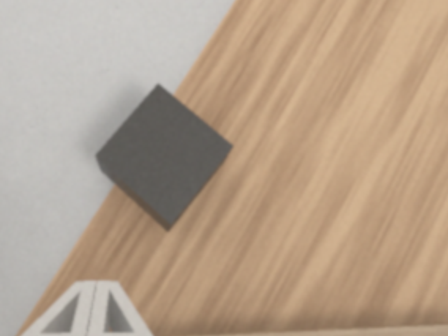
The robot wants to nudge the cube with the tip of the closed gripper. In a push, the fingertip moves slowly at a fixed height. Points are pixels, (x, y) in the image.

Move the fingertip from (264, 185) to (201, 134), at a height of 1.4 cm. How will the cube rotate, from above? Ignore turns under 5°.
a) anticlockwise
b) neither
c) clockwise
a
